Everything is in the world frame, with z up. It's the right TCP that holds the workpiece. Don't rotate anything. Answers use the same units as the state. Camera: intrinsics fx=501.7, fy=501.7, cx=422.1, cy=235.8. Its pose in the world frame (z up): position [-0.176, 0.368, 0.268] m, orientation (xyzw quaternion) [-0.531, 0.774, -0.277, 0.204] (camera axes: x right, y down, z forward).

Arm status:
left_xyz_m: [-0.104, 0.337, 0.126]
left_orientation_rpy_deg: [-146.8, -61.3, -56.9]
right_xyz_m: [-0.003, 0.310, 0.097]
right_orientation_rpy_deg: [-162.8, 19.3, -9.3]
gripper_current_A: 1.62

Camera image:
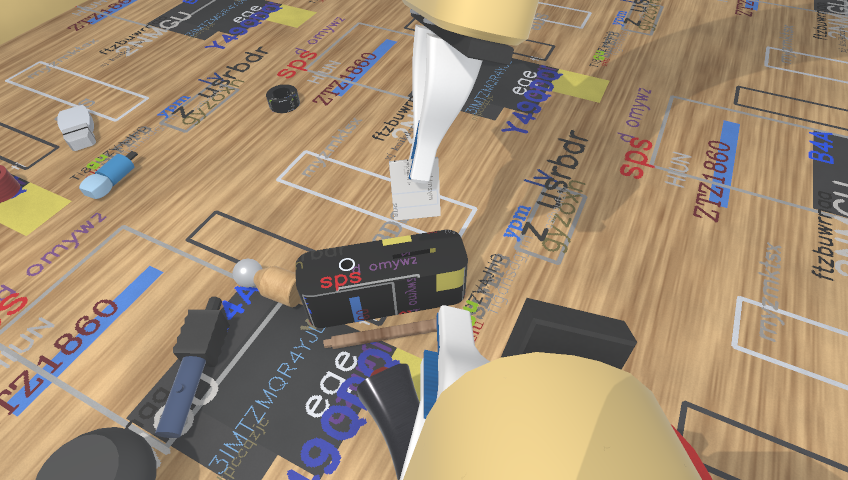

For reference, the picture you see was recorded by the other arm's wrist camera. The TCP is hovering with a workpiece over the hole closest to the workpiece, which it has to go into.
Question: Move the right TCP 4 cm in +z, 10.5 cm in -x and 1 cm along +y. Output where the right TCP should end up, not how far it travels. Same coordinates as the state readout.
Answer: [-0.108, 0.320, 0.137]
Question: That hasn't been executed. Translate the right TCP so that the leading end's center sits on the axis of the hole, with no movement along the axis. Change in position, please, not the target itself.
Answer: [0.000, 0.002, 0.000]
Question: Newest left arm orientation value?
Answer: [-146.8, -61.3, -56.9]
